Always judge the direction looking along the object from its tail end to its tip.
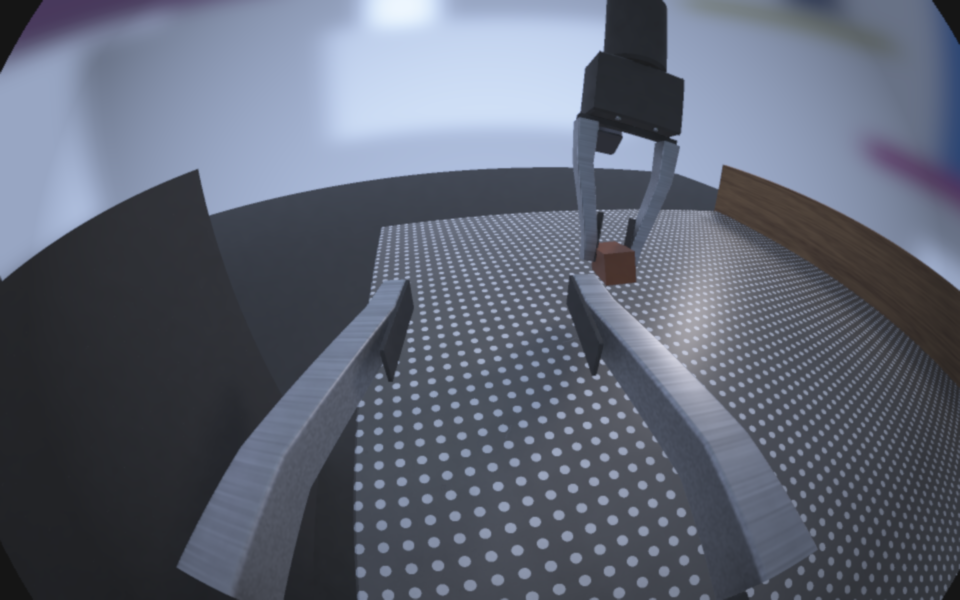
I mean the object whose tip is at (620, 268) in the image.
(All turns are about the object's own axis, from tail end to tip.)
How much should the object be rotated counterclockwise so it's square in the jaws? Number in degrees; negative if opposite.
+16
